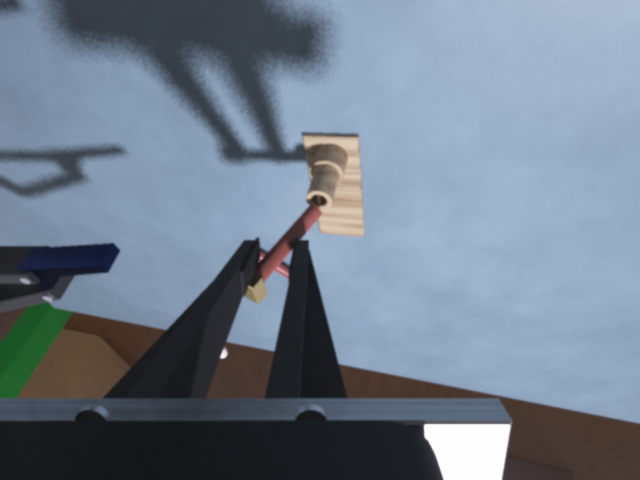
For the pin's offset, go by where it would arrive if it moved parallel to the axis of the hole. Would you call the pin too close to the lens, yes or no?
No
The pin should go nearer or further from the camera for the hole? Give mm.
Nearer, 2.4 mm.
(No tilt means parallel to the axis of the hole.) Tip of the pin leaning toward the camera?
Yes
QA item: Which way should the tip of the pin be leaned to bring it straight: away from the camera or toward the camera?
The tip should be leaned 5° away from the camera.
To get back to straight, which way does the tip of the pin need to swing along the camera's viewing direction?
Away from the camera
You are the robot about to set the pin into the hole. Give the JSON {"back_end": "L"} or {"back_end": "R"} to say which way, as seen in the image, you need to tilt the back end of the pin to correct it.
{"back_end": "R"}
